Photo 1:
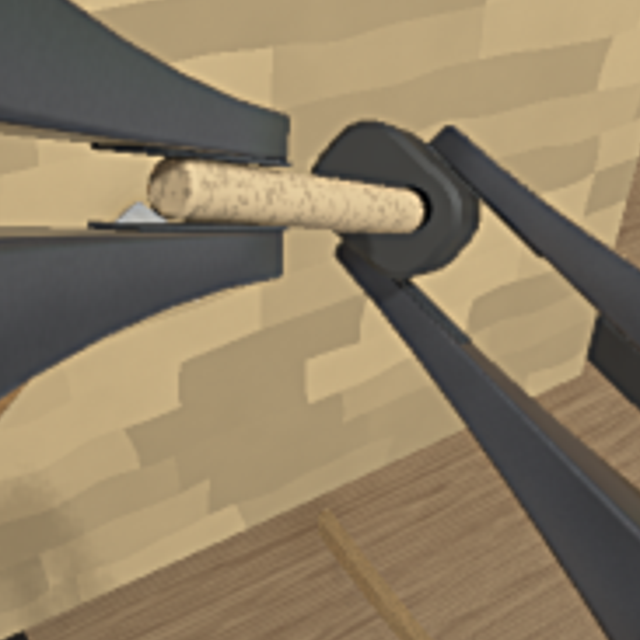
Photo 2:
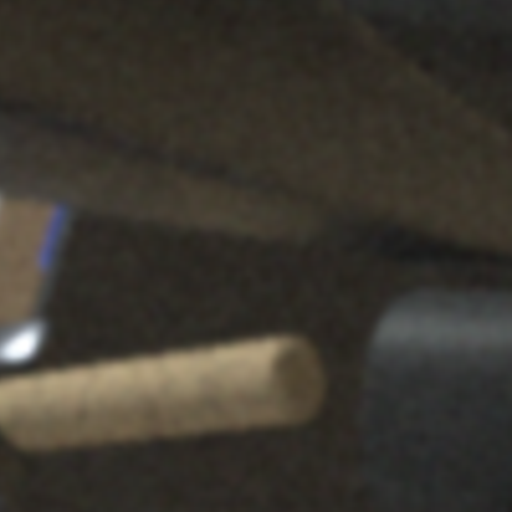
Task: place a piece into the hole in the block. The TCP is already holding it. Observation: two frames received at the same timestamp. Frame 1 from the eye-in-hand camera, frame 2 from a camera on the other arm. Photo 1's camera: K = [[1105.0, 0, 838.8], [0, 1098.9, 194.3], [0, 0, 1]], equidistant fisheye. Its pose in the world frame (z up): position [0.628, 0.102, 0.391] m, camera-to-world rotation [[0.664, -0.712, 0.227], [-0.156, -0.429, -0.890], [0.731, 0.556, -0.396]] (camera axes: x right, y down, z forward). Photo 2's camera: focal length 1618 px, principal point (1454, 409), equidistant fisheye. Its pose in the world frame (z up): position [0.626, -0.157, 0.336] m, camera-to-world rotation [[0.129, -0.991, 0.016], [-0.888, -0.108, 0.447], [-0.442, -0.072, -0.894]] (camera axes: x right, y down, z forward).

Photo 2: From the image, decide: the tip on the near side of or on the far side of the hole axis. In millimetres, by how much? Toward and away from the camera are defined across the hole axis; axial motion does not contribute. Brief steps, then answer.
Photo 2: tip at (302, 378), hole at (412, 387)
Photo 1: tip at (404, 212), hole at (411, 208)
Let g be the gap along the axis, d the offset away from photo 2's camera, and s the offset downward in photo 2
s ≈ -0.4 mm
In photo 2 it looks 9.5 mm out along the axis: 0.84 g - 0.55 d = 9.5
In photo 1 it looks 1.1 mm out along the axis: 0.22 g + 0.72 d + 0.65 s = 1.1
Solving: g = 10.5 mm, d = -1.3 mm
=> 1.3 mm to the near side

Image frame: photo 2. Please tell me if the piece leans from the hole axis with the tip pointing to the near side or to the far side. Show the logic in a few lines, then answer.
Tip at (302, 378)
30 mm back along its center line: (92, 405)
If it were straight, that would be at (58, 369)
The difference has a component of 32.3 px to the far side
At about 7.13 px/mm, that's 32.3 / 7.13 = 4.5 mm
Its tail end leans asin(4.5 / 30) = 9° that way, so its tip points to the near side
=> near side
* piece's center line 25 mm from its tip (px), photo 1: (330, 204)
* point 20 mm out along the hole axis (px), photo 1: (381, 207)
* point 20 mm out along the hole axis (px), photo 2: (226, 380)
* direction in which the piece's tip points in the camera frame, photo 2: [0.99, -0.07, -0.09]
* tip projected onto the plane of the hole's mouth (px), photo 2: (403, 382)
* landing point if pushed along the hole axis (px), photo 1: (418, 212)

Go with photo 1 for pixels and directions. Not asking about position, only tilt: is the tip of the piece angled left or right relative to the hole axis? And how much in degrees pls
10° right
